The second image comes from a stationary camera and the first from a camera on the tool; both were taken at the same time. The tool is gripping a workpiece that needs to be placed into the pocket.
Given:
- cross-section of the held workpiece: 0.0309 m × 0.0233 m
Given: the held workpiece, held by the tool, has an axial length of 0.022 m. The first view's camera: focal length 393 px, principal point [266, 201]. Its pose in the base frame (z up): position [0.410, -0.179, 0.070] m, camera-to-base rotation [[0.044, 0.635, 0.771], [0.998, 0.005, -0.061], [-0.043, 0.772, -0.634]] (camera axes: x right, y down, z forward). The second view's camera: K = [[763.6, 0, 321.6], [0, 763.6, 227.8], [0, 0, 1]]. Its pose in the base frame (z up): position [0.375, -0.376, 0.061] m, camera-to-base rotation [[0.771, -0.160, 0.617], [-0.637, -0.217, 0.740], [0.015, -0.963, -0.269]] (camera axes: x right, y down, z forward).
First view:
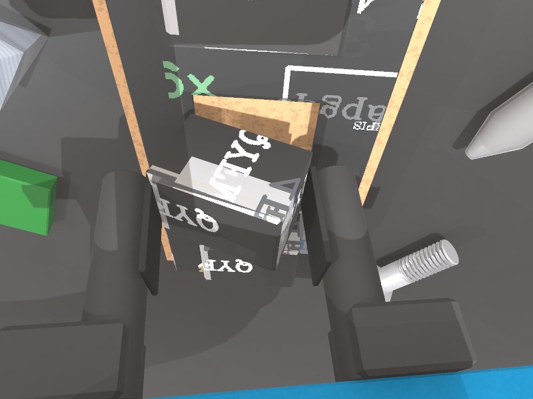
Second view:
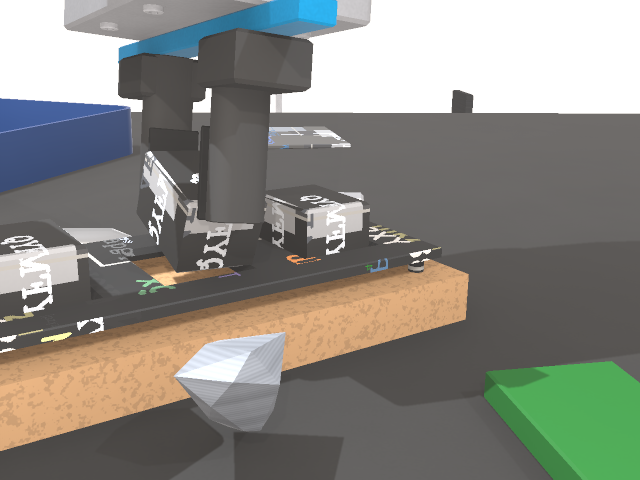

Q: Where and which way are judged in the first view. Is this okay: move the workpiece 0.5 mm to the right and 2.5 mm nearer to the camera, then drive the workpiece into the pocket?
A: No. Tilt the workpiece's tail end 18° to the right and 5° nearer to the camera, pivoting on its leading end. Then make that move, and guide it straight in.
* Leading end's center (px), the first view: [250, 162]
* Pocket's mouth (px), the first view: [254, 140]
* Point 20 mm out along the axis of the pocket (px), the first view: [249, 198]
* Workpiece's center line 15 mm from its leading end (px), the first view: [226, 205]
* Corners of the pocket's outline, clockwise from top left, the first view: [190, 98], [321, 107], [308, 175], [198, 168]
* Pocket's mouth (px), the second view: [184, 259]
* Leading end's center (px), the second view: [192, 240]
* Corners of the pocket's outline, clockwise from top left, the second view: [125, 252], [198, 240], [246, 267], [167, 282]
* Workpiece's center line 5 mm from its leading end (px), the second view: [195, 226]
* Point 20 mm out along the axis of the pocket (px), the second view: [182, 192]
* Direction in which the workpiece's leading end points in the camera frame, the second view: [-0.25, 0.85, 0.47]
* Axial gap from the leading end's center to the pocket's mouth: 5.5 mm
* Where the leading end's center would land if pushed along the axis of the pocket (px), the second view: [193, 258]
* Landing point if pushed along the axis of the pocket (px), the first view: [252, 147]
